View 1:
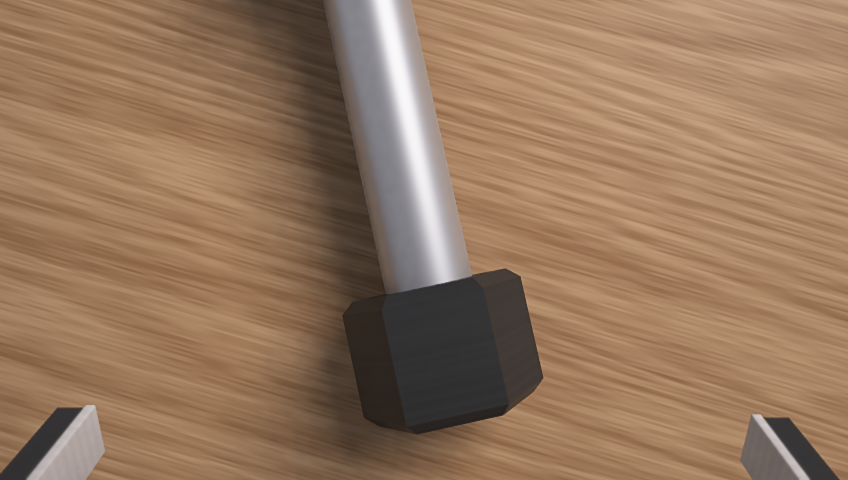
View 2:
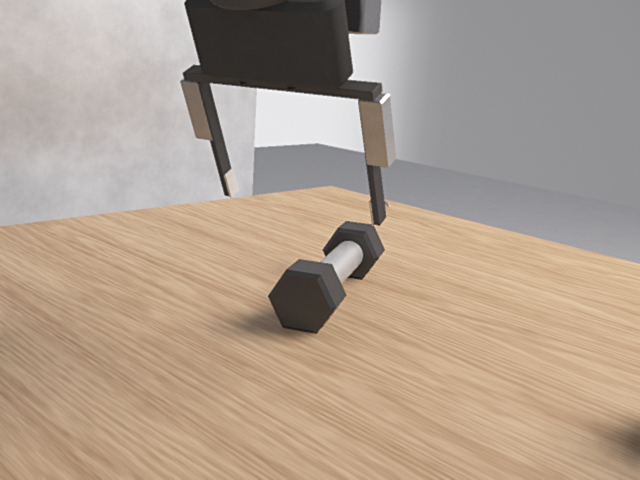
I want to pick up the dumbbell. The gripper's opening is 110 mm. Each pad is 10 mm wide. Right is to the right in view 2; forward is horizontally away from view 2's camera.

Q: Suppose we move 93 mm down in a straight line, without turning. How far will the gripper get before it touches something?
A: About 84 mm
